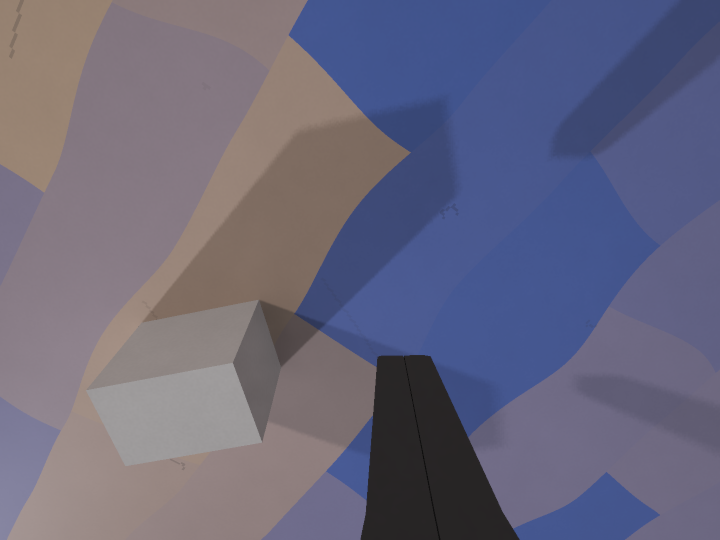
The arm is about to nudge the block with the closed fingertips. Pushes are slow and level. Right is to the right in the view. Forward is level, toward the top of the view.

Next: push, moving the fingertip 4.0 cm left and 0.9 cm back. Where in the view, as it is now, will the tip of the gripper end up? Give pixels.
(240, 393)

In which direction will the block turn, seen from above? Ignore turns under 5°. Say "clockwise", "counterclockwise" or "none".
none
